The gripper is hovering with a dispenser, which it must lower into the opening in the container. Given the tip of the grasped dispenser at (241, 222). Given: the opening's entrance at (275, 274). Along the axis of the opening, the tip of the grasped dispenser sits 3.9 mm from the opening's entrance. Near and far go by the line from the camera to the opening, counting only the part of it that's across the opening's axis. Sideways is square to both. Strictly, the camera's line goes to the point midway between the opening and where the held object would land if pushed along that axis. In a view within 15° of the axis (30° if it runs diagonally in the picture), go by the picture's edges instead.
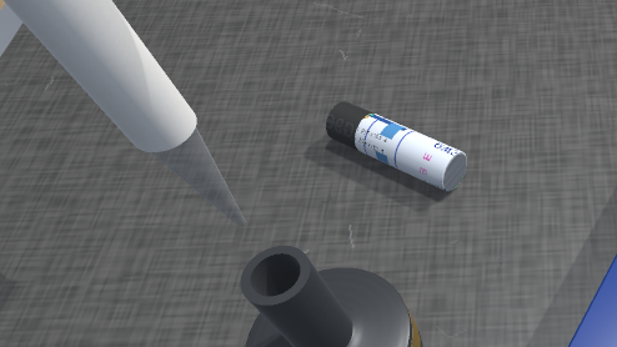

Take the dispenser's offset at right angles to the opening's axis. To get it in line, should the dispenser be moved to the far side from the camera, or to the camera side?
To the camera side, 14.4 mm.
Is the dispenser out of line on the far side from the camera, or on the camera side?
On the far side from the camera, 14.4 mm.
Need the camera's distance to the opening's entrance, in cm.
15.3 cm
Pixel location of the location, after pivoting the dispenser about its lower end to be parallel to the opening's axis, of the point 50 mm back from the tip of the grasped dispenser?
(101, 47)
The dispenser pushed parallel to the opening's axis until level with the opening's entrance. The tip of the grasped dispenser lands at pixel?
(249, 232)
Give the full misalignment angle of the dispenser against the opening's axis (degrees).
0.7°
